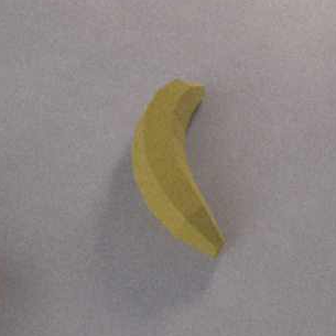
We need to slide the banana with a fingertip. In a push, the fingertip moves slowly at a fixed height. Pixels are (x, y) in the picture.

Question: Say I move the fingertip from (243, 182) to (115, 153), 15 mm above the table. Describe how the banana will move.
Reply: It slides, and turns clockwise by about 45° (seen from above).
